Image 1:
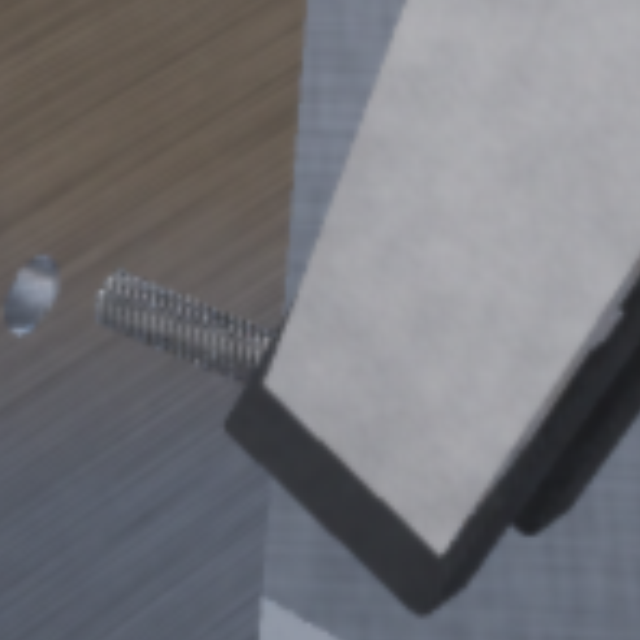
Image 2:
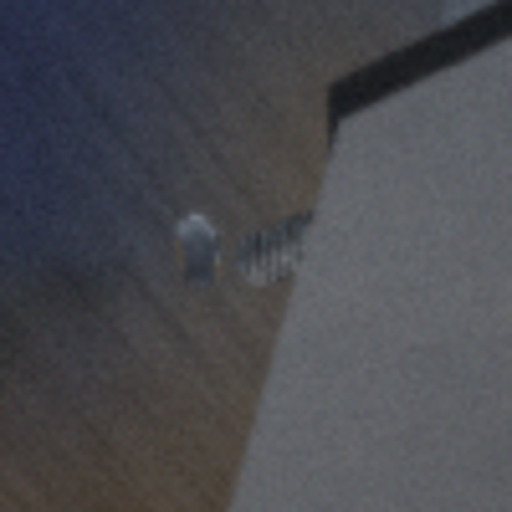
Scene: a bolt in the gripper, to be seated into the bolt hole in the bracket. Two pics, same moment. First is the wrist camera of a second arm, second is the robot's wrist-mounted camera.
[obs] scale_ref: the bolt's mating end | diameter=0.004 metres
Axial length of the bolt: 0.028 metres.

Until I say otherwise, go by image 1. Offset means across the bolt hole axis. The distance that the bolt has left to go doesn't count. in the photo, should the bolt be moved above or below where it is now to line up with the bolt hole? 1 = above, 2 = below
2
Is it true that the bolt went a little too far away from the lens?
No
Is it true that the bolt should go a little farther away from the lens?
Yes
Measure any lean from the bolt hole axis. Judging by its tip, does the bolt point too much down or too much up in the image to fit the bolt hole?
down
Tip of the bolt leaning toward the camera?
Yes
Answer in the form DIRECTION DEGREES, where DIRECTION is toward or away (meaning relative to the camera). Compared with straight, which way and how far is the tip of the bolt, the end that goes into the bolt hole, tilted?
toward 8
